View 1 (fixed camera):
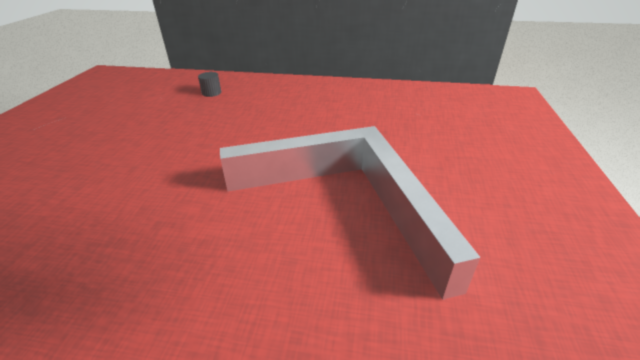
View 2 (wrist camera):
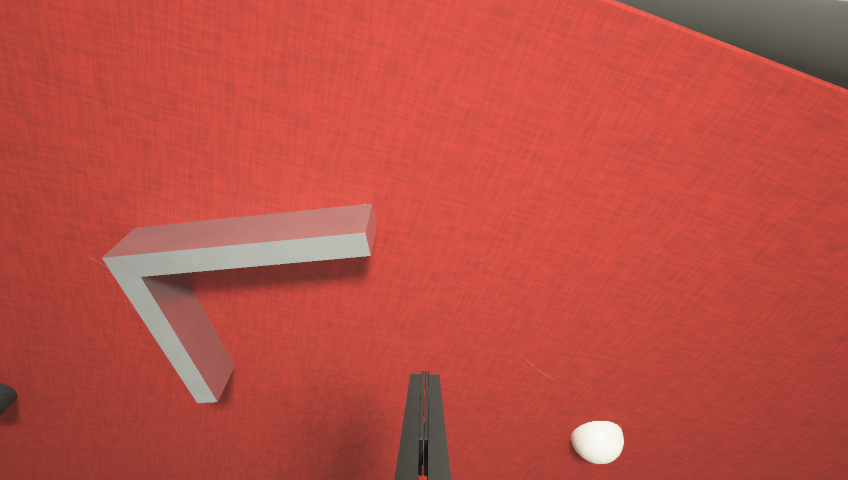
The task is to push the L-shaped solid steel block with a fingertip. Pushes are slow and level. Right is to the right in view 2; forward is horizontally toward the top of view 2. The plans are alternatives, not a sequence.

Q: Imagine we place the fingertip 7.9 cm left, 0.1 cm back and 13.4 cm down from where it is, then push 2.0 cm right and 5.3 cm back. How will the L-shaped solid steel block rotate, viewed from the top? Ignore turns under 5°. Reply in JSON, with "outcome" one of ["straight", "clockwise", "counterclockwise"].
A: {"outcome": "clockwise"}

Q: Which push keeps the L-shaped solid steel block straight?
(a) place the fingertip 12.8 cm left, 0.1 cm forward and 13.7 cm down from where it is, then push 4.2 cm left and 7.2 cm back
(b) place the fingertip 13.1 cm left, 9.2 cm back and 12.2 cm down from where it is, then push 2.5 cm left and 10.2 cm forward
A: (b)

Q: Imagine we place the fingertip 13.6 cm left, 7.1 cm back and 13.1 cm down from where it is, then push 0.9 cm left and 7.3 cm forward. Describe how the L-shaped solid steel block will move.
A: It slides along with almost no turn.
